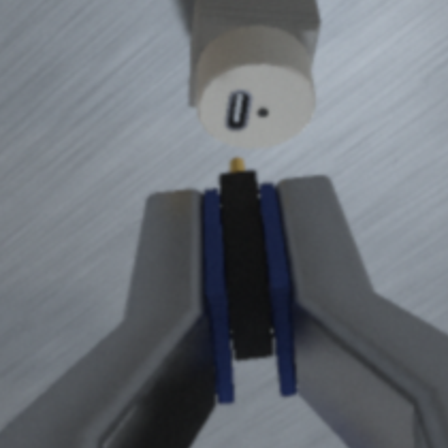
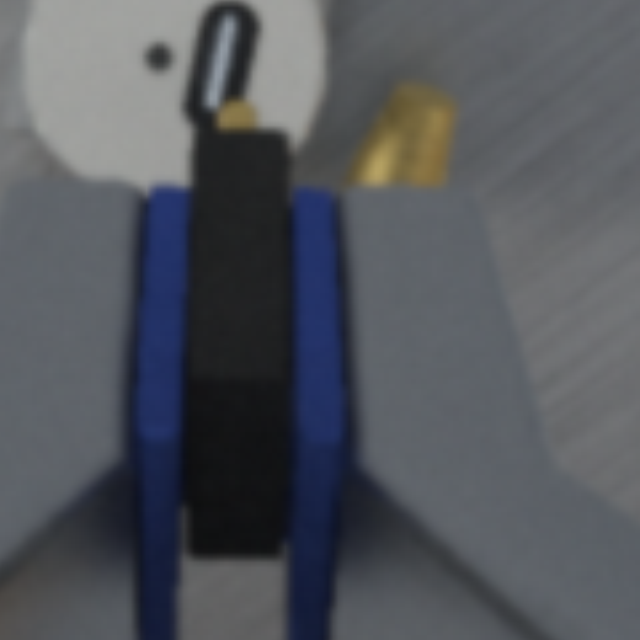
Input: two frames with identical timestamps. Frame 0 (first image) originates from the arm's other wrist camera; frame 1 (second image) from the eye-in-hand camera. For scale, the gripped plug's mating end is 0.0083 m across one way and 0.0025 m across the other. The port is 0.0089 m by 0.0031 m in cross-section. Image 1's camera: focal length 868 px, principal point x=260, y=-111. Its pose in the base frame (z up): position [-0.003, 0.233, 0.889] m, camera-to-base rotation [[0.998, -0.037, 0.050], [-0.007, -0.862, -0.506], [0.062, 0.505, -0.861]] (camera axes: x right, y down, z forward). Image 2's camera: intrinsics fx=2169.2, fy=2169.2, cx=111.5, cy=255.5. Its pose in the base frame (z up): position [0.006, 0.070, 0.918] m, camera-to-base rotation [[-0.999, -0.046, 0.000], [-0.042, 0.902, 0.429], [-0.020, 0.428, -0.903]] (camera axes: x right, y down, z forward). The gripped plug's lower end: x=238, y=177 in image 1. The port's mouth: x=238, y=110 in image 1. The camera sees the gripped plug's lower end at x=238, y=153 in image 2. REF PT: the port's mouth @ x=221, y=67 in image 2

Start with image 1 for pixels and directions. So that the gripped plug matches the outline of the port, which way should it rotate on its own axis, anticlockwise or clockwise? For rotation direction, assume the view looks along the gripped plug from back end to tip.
clockwise
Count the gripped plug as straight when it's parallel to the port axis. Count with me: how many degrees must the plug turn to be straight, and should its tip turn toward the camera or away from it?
11.8 degrees, toward the camera.
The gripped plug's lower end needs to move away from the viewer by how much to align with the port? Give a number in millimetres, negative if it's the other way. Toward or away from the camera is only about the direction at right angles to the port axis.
0.1
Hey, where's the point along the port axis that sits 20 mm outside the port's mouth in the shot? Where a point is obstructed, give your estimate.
x=243, y=203
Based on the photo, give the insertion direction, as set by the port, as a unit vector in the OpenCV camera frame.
[-0.06, -0.50, 0.86]
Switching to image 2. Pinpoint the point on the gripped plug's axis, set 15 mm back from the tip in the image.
x=237, y=302
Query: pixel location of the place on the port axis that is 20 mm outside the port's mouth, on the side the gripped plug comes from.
x=229, y=183
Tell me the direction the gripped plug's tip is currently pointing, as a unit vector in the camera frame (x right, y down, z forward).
[0.05, -0.60, 0.80]
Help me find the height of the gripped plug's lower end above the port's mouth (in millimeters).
15.0
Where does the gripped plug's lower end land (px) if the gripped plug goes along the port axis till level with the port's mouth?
x=231, y=69
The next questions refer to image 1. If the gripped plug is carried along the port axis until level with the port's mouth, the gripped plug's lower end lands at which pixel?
x=234, y=110
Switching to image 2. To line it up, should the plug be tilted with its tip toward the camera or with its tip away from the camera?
Tilt it 11.5° with its tip away from the camera.
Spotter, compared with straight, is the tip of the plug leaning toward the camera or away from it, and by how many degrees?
Toward the camera, 11.5°
